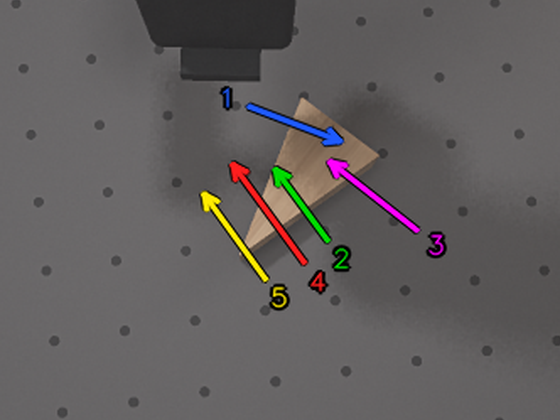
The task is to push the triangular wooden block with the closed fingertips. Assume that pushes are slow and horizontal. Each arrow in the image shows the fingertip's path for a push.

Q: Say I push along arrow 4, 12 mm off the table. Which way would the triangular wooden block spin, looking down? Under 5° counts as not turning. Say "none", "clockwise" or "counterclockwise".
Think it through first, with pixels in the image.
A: The push goes from (304, 262) to (233, 164).
In the image, it goes mostly up.
The center of mass is at (305, 174).
The push's line passes left of the center of mass.
Pushing up, left of the center of mass, turns it clockwise.
Answer: clockwise
